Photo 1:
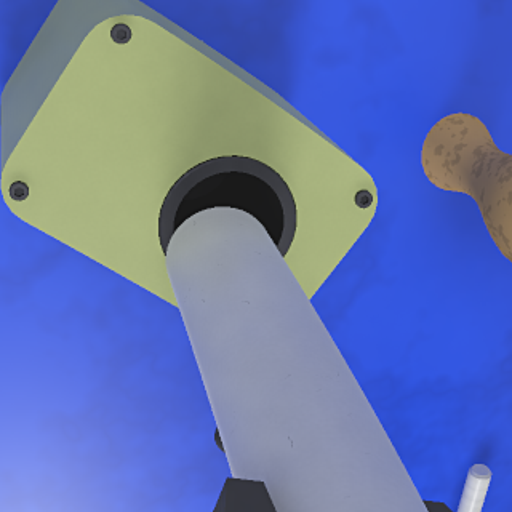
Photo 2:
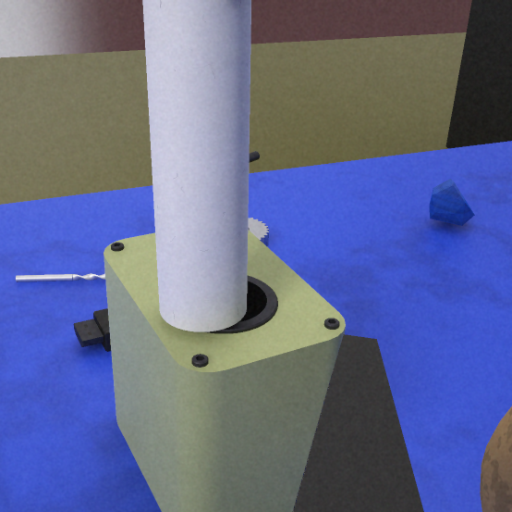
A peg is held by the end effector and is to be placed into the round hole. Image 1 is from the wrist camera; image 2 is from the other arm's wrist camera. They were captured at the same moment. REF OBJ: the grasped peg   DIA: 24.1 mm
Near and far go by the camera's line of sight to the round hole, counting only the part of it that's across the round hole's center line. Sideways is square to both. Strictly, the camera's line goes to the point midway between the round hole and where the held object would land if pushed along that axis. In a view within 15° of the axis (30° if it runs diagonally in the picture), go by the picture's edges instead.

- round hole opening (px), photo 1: (229, 225)
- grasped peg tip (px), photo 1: (219, 257)
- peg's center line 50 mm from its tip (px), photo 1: (274, 378)
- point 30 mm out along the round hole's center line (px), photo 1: (265, 286)
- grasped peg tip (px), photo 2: (203, 307)
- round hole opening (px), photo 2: (223, 298)
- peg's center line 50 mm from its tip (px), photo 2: (199, 133)
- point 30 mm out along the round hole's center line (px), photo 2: (224, 202)
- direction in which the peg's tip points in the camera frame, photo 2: [-0.02, 0.88, 0.48]
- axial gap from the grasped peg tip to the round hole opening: 0.4 mm
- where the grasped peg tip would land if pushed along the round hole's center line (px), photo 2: (203, 309)
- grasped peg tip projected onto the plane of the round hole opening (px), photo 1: (218, 257)
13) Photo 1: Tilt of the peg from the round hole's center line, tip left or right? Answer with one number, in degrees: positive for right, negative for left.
+1
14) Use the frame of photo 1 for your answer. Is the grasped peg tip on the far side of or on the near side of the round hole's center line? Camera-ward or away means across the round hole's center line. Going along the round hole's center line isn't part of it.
far side
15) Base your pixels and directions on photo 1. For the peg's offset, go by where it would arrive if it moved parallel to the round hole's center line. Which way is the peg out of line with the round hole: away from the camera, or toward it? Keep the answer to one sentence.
It is out of line away from the camera.
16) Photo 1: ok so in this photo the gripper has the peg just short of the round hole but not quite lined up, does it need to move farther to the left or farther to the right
farther to the right
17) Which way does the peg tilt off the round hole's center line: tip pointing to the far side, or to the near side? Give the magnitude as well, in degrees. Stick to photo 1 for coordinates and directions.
far side, 1°
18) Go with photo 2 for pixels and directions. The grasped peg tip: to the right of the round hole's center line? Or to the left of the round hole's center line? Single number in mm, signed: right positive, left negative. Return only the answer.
-5.6
